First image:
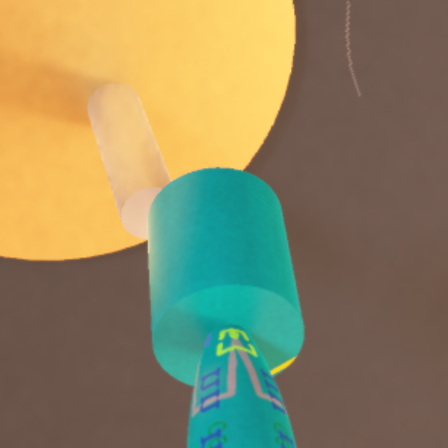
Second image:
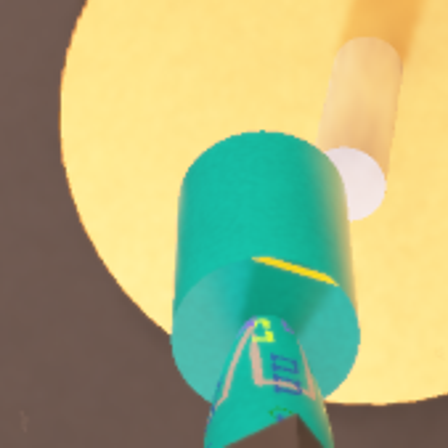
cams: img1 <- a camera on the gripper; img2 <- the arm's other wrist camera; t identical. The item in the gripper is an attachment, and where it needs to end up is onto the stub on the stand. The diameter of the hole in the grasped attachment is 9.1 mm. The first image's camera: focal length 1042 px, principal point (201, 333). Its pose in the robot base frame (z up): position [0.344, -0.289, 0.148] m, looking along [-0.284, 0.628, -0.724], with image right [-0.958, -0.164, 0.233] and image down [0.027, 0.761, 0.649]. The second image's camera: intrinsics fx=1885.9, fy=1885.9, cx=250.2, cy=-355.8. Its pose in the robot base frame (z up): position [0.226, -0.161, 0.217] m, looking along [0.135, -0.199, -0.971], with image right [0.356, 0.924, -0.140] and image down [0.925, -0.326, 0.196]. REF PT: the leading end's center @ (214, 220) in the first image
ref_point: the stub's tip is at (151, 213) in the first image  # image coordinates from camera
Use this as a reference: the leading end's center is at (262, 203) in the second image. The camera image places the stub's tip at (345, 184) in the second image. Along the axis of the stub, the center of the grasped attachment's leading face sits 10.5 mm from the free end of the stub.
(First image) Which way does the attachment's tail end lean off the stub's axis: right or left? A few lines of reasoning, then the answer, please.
Leading end at (214, 220)
30 mm back along its center line: (235, 400)
If it were straight, that would be at (282, 381)
The difference has a component of 50.9 px left
At about 9.38 px/mm, that's 50.9 / 9.38 = 5.4 mm
Its tail end leans asin(5.4 / 30) = 10° that way, so its leading end points right
Answer: left
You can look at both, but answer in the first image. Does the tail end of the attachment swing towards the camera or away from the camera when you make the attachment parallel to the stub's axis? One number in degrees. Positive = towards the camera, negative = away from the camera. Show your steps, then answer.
If it were straight, the attachment would be seen about 38° from end-on
It's seen about 40° from end-on
Its tail end leans 40 - 38 = 2° away from the camera, so its leading end points towards the camera
Answer: 2
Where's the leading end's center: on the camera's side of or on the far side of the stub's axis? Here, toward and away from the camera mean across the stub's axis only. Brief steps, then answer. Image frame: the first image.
The first image: leading end at (214, 220), stub at (151, 213)
The second image: leading end at (262, 203), stub at (345, 184)
Let g be the gap along the axis, d the offset away from the first image's camera, and s the offset to the right in the first image
s ≈ 7.4 mm
In the first image it looks 3.5 mm out along the axis: 0.59 g + 0.8 d - 0.04 s = 3.5
In the second image it looks 3.6 mm out along the axis: 0.47 g - 0.74 d - 0.49 s = 3.6
Solving: g = 10.6 mm, d = -3.1 mm
Answer: camera's side
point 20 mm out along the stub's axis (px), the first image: (183, 305)
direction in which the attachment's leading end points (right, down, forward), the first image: [-0.07, -0.72, 0.69]
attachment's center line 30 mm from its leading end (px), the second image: (267, 406)
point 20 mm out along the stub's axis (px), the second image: (326, 282)
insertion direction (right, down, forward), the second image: [0.14, -0.20, 0.97]
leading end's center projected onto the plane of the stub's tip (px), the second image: (275, 155)
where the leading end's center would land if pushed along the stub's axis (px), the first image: (195, 176)
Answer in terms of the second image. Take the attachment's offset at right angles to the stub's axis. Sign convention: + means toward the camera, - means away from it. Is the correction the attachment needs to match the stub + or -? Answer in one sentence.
The correction is -.
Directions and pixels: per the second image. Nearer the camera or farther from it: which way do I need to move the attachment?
Farther from it.
